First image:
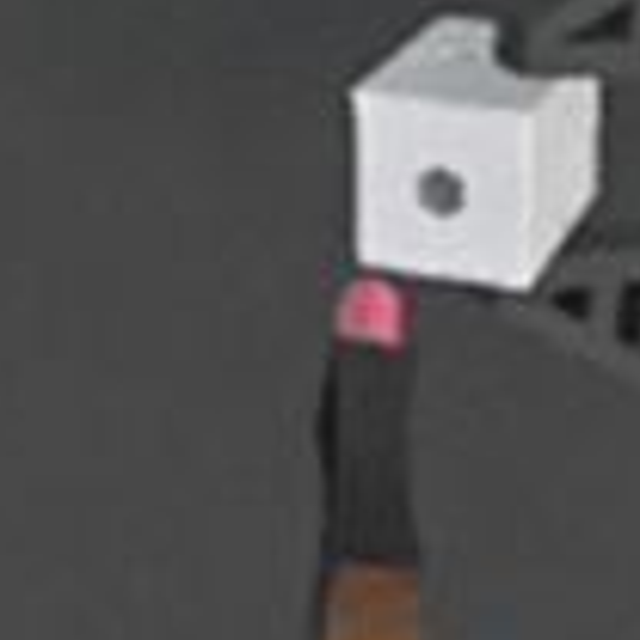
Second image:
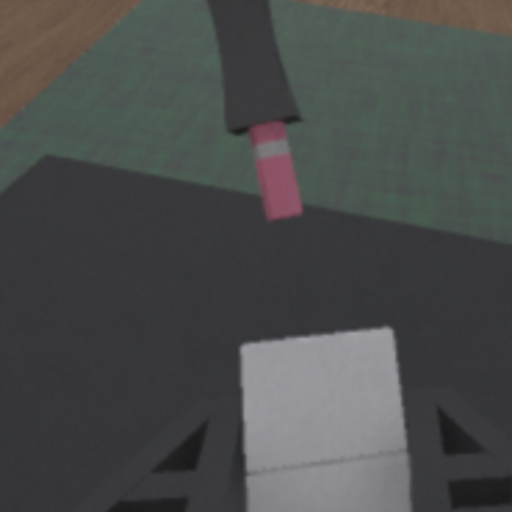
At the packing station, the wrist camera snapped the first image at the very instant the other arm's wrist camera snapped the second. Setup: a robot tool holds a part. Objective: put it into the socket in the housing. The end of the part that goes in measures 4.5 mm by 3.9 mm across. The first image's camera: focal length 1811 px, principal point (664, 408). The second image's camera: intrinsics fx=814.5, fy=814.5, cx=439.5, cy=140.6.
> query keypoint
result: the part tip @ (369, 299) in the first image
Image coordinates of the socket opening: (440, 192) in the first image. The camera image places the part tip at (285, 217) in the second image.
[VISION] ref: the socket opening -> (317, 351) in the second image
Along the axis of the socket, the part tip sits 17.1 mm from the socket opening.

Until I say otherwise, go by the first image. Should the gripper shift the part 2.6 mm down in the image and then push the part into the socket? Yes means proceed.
No. That move goes the wrong way. Swing the part's rear end 19° left and 9° up in the image, pivoting on its tip. Turn it 13° counterclockwise, as seen from its rear end. Shift the part 2.6 mm up in the image. Then slide it straight in.
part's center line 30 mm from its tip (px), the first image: (363, 549)
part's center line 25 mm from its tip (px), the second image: (244, 26)
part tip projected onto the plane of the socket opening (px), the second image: (294, 354)
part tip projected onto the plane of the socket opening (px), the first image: (439, 219)
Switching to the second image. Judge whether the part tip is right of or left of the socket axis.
left
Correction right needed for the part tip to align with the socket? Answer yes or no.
yes
